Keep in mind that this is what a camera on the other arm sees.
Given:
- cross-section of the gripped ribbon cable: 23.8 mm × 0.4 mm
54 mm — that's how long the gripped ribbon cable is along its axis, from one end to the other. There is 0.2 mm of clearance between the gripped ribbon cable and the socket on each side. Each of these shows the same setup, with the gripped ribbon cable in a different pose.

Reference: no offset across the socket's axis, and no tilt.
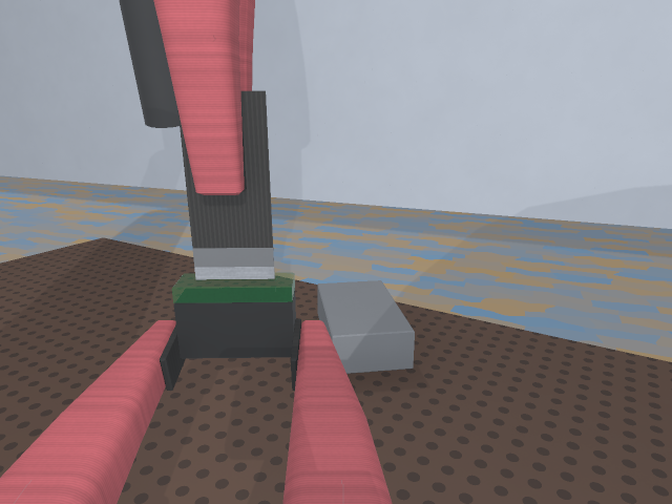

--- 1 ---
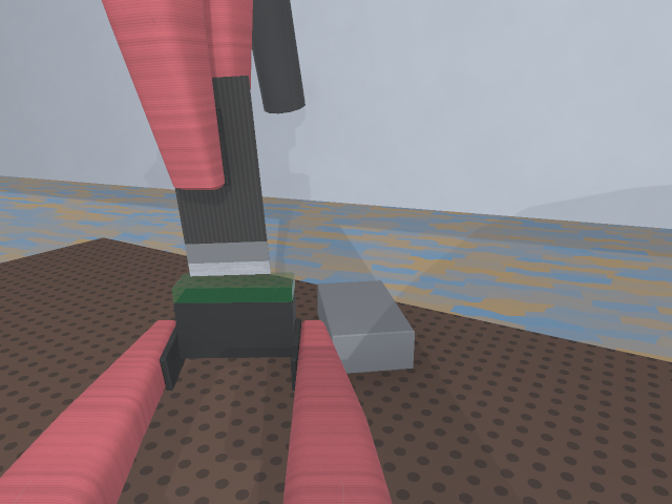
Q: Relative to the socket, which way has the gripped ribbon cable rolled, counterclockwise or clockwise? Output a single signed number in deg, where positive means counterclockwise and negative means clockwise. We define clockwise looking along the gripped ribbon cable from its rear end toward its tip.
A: -3.5
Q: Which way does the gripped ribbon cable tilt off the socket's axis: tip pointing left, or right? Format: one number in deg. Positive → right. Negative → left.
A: 3.3
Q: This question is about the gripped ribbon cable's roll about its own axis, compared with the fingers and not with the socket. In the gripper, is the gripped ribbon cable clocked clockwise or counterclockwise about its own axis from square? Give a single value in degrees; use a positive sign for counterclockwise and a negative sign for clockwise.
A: 13.3
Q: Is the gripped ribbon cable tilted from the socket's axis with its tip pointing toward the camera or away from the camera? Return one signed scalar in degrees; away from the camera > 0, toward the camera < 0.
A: 1.0
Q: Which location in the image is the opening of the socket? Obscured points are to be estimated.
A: (235, 279)
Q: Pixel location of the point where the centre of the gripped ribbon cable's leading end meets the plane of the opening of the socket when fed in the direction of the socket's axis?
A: (231, 285)
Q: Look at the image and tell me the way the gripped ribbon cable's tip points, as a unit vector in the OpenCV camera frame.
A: [0.05, 0.94, 0.35]

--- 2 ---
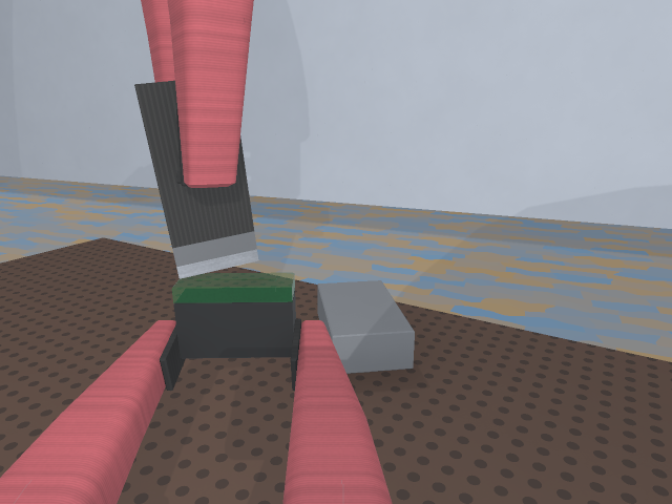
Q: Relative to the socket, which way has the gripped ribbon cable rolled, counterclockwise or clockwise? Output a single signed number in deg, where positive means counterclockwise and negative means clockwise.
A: 21.7
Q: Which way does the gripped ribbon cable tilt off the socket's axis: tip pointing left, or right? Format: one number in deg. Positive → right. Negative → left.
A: 4.7
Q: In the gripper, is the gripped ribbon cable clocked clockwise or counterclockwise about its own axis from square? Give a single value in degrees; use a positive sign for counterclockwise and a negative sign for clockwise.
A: -9.8
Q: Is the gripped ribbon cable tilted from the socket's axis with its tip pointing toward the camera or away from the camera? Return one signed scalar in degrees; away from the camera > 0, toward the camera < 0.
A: 6.7
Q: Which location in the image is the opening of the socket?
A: (235, 279)
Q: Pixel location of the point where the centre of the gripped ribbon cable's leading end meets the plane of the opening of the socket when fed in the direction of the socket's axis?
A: (220, 279)
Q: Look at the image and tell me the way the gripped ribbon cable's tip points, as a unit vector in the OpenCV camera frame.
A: [0.05, 0.89, 0.44]

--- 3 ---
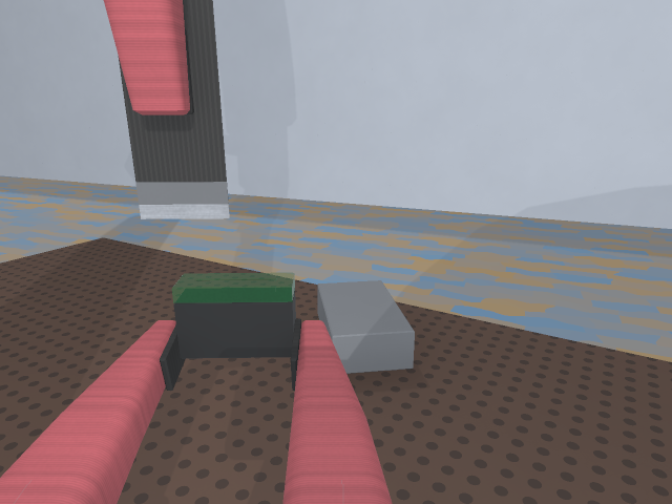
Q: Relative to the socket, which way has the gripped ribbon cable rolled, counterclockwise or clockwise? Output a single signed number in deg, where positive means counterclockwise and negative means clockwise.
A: 0.0
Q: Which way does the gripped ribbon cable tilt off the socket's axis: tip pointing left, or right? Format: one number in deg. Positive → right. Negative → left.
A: 0.0
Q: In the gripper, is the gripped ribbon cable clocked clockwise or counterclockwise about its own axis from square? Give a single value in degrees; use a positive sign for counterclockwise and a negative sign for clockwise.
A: 0.0
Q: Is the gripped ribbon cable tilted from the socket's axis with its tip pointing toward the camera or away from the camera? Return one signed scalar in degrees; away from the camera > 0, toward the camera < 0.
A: 0.0
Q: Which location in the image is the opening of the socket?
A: (235, 279)
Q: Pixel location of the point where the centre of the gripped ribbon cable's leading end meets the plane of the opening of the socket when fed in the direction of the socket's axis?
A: (193, 291)
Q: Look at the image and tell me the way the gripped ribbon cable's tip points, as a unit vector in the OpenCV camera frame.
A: [0.00, 0.95, 0.32]

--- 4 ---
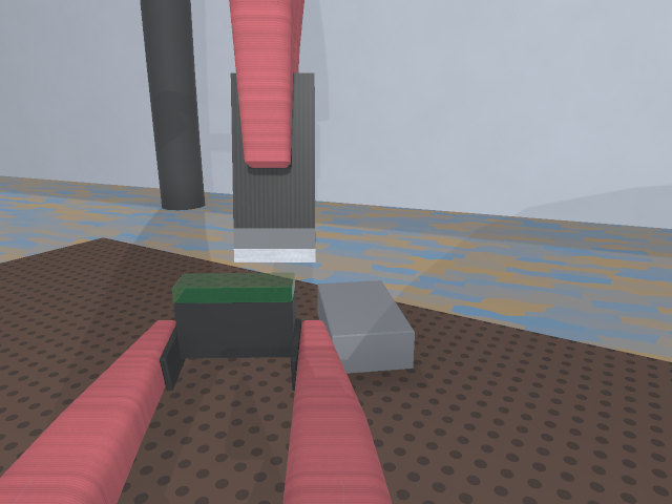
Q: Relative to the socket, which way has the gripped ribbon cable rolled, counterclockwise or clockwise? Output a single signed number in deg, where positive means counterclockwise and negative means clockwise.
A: 0.0
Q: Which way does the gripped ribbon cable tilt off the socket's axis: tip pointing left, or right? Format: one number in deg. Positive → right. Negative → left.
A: -2.7
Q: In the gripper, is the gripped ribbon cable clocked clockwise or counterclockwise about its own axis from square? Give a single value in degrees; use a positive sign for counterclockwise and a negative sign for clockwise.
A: 0.0
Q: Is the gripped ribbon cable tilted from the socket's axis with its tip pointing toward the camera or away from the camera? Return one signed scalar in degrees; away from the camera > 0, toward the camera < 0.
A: -13.6
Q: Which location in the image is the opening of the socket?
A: (235, 279)
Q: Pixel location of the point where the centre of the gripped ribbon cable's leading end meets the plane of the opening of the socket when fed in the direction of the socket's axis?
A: (275, 282)
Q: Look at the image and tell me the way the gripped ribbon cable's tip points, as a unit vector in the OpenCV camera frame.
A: [0.00, 1.00, 0.09]
